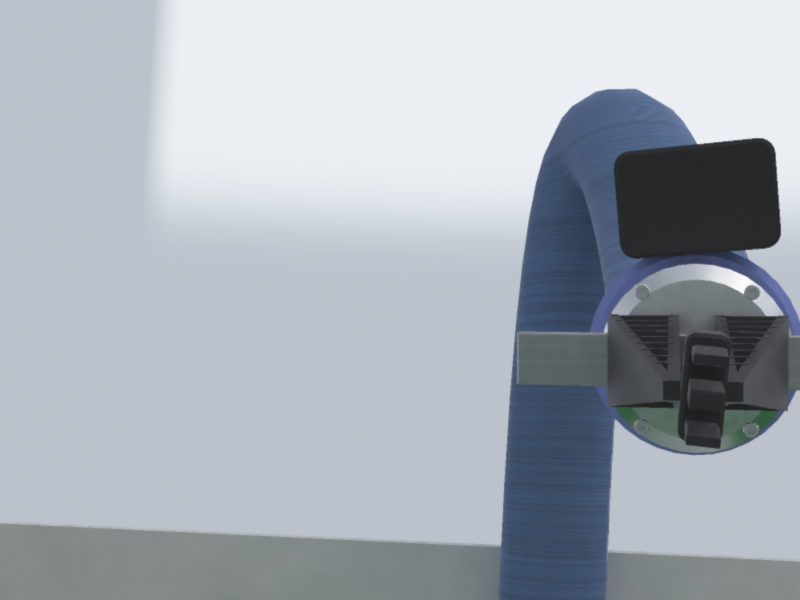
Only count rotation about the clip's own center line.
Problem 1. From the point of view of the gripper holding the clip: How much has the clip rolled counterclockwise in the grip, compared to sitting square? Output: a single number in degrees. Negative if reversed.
4.9

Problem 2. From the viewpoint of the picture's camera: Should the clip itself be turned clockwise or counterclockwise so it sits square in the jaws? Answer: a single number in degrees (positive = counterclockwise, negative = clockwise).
4.9
